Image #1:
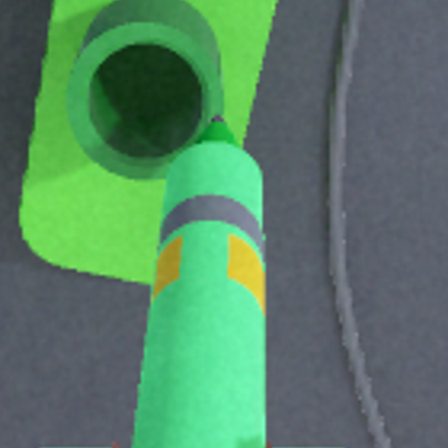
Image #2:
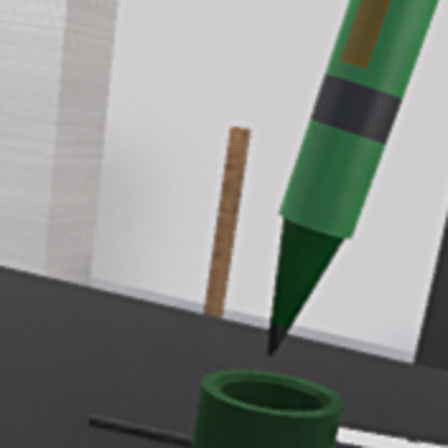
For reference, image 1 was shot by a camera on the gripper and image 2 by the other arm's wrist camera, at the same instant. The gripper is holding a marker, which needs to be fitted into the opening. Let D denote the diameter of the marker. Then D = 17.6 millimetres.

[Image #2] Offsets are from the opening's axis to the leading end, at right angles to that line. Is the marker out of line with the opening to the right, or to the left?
left

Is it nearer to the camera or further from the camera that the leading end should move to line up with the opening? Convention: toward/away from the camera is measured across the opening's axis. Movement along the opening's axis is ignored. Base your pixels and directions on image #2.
nearer

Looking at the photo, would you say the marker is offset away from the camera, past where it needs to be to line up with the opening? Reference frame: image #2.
Yes

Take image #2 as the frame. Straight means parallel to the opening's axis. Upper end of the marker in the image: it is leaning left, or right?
right
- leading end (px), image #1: [218, 118]
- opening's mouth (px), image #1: [144, 103]
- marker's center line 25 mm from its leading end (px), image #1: [215, 171]
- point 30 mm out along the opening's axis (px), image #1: [139, 142]
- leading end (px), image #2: [269, 354]
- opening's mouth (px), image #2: [272, 391]
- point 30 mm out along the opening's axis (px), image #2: [296, 258]
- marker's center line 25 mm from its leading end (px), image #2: [305, 253]
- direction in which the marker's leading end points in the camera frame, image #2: [-0.30, 0.88, 0.36]
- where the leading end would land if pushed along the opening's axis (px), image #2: [266, 373]
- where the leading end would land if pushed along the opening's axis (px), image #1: [217, 112]

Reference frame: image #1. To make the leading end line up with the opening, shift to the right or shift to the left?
left
